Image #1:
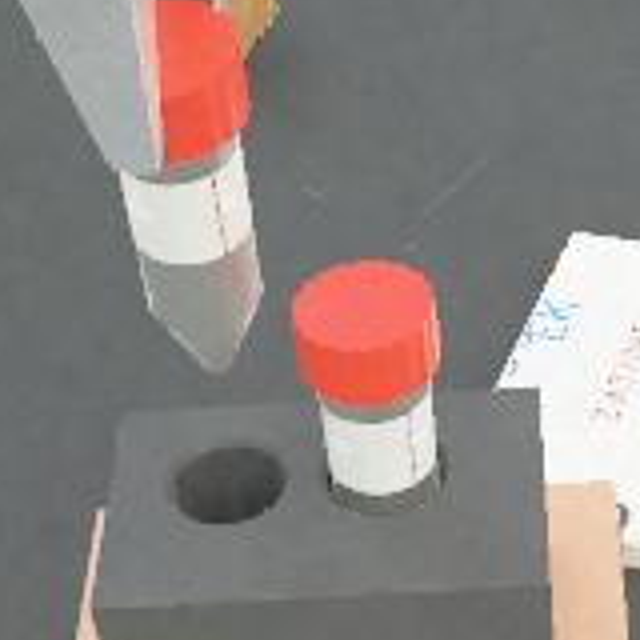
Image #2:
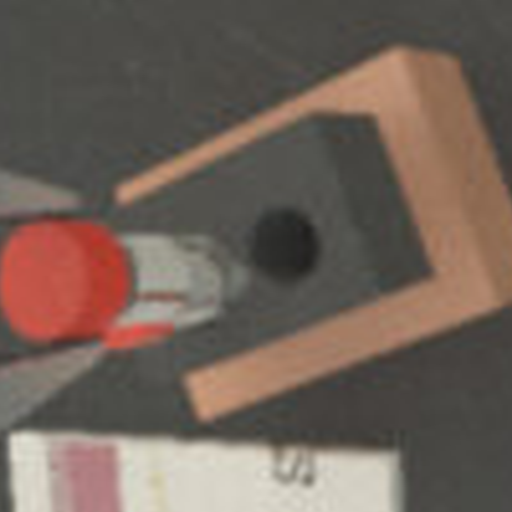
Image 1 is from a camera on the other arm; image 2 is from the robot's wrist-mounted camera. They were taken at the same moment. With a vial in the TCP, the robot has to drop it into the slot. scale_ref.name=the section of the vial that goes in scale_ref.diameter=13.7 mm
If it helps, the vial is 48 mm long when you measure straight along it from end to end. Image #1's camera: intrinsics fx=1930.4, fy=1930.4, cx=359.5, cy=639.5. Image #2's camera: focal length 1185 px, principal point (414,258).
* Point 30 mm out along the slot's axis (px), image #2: (193,262)
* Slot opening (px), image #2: (282,247)
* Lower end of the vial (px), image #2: (241,278)
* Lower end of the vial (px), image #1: (218,363)
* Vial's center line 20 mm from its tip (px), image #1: (195,244)
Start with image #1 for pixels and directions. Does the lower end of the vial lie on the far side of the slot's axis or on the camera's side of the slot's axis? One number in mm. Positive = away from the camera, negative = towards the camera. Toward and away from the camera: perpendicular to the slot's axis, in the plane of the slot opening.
3.7
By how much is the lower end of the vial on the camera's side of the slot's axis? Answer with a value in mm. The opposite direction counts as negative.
-3.7
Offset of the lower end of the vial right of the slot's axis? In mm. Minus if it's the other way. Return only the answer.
1.8
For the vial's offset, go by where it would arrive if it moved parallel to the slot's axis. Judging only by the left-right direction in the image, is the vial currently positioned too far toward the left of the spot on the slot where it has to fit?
No
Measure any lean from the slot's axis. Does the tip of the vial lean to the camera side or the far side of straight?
It leans to the far side, by 7°.
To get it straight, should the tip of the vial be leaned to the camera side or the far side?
Lean it 7° to the camera side.
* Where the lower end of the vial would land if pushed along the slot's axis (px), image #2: (285,269)
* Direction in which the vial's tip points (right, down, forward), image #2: [0.46, 0.01, 0.89]
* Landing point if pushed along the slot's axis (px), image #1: (237,458)
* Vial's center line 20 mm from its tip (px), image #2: (167,278)
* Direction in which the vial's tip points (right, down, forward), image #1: [0.07, 0.58, 0.81]
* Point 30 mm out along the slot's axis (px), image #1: (188,294)
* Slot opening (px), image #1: (227,479)
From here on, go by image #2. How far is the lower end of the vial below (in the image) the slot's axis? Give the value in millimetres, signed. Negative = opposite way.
4.1
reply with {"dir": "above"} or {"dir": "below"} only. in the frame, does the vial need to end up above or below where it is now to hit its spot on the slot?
{"dir": "above"}
